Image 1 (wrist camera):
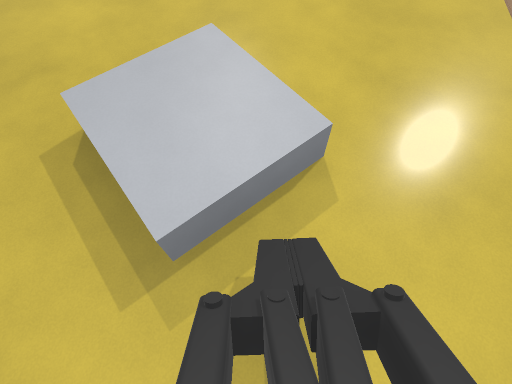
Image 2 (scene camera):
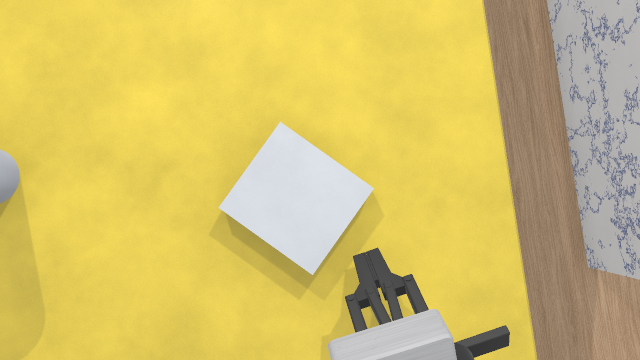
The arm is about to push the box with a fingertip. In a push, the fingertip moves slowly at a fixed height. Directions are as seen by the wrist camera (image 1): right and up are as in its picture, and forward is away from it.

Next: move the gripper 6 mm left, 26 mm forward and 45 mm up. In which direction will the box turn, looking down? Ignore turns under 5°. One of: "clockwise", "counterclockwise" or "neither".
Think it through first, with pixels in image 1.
The push goes from (287, 252) to (268, 137).
In image 1, it goes mostly up.
The center of mass is at (195, 125). Projected to the push's height, it's at (196, 130).
The push's line passes right of the center of mass.
Pushing up, right of the center of mass, turns it counterclockwise.
Answer: counterclockwise

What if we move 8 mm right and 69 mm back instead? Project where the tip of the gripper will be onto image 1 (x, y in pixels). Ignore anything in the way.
(402, 359)

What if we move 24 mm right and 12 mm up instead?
(355, 218)
